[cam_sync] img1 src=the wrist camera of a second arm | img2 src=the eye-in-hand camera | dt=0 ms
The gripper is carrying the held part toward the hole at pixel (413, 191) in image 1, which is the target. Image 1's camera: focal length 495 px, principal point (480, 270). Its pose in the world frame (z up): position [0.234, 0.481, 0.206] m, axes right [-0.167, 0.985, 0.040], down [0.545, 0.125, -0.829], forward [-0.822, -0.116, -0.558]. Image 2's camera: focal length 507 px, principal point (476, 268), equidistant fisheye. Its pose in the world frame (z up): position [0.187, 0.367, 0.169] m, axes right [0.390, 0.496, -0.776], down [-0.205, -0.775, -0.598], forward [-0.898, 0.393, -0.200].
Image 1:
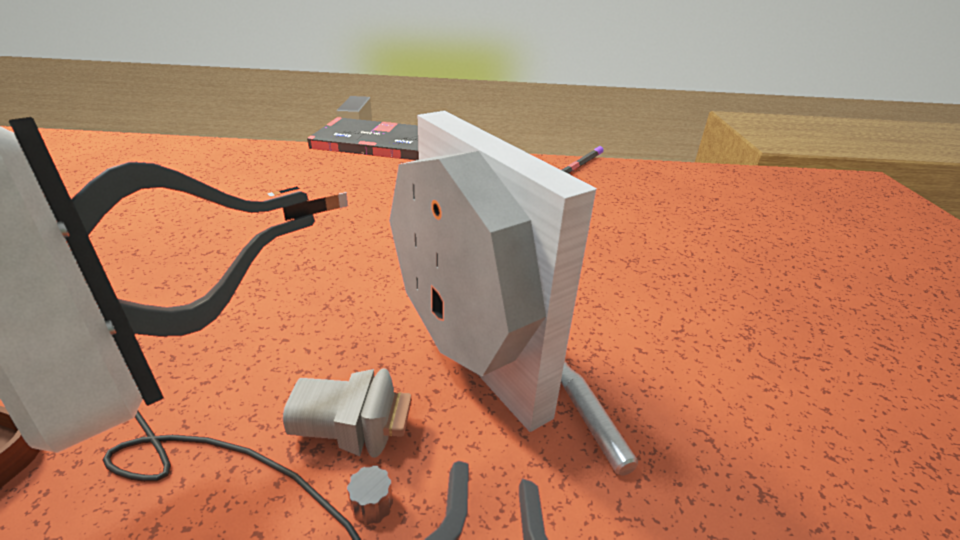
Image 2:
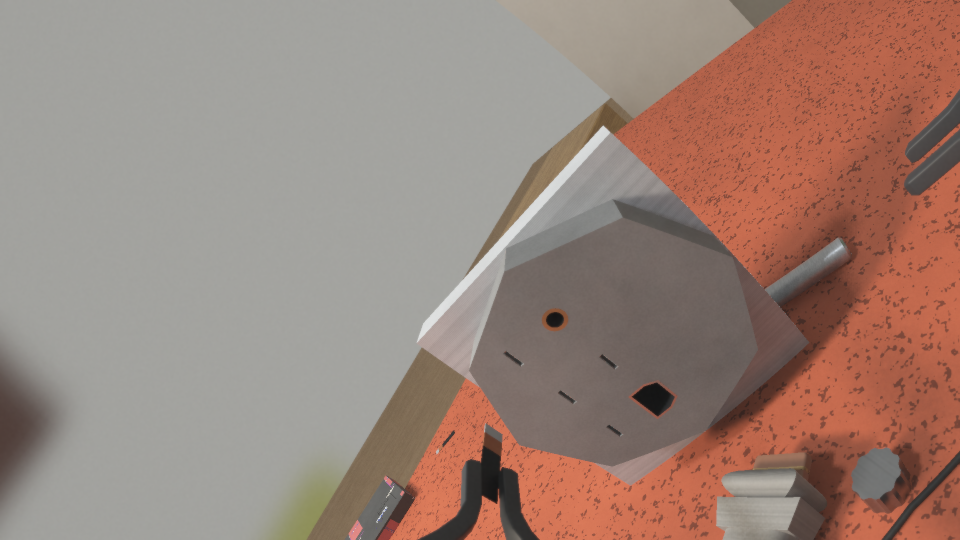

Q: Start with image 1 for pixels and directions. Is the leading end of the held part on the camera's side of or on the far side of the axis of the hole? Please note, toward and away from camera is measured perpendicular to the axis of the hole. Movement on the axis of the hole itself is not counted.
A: far side

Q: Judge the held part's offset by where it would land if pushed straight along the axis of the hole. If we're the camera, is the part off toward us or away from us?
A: away from us

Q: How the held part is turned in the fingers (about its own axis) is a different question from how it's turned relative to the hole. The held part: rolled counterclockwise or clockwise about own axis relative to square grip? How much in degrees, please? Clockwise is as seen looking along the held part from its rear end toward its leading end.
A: 21° clockwise

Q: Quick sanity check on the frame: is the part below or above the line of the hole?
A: Above

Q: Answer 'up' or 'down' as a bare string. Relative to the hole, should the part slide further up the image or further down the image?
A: down
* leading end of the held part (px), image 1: (347, 199)
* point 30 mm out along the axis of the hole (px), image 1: (353, 206)
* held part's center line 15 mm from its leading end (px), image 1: (315, 206)
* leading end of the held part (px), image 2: (493, 429)
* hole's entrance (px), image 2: (513, 358)
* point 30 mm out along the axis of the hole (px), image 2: (511, 414)
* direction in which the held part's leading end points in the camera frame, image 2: [0.09, -0.41, 0.91]
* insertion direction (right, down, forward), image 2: [0.09, -0.42, 0.91]
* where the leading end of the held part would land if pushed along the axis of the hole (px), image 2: (498, 374)
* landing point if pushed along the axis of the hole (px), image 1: (405, 186)
